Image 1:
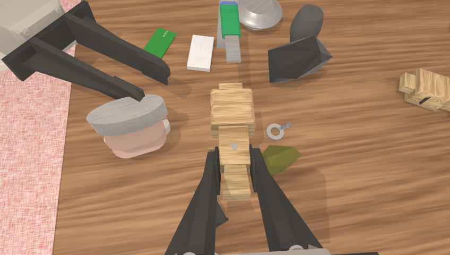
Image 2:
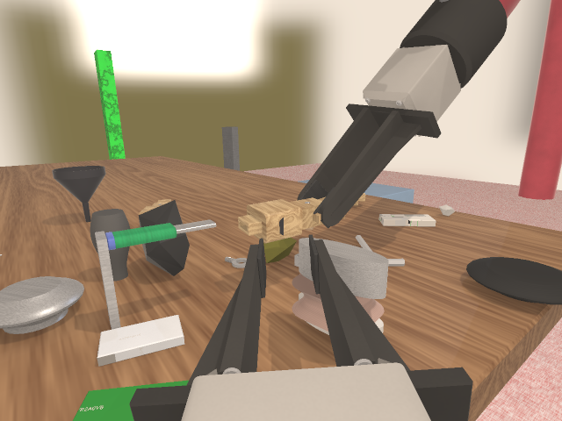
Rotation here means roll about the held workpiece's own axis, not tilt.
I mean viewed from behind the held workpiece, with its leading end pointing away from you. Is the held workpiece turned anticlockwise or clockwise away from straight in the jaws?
Clockwise
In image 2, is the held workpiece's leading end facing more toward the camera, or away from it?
Toward
